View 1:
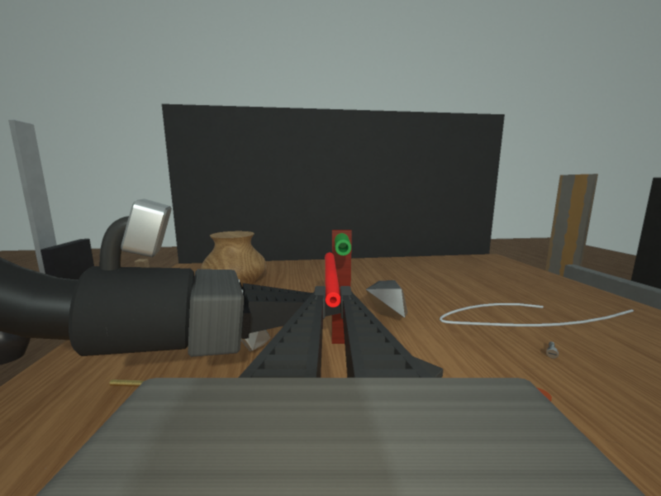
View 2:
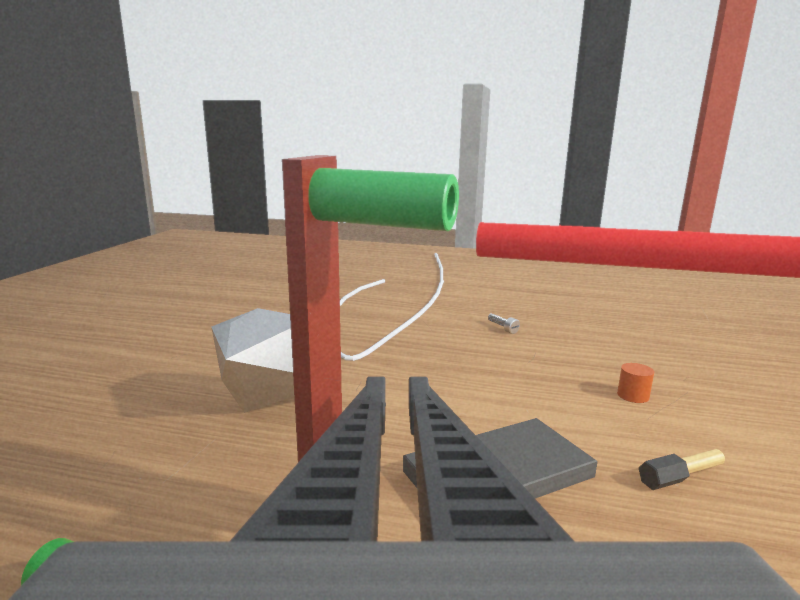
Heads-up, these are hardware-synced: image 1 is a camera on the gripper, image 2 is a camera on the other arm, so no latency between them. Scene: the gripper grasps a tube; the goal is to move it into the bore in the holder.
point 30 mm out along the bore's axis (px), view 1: (344,254)
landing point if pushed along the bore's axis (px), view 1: (329,254)
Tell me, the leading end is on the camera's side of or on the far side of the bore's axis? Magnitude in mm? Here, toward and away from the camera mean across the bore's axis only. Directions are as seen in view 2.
12 mm to the camera's side
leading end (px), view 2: (479,239)
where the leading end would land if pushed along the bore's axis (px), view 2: (436,235)
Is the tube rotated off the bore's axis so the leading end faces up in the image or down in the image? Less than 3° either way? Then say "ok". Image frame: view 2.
ok
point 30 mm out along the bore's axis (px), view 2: (562,210)
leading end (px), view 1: (329,257)
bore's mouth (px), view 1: (343,247)
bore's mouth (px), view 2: (451,203)
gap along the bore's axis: 11 mm
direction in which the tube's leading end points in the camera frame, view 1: [-0.02, -0.18, 0.98]
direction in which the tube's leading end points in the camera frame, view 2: [-0.94, -0.10, 0.33]
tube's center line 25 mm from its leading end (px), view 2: (581,245)
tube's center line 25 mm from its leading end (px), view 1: (330,263)
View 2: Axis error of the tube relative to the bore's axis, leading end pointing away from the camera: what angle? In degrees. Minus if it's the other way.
-1
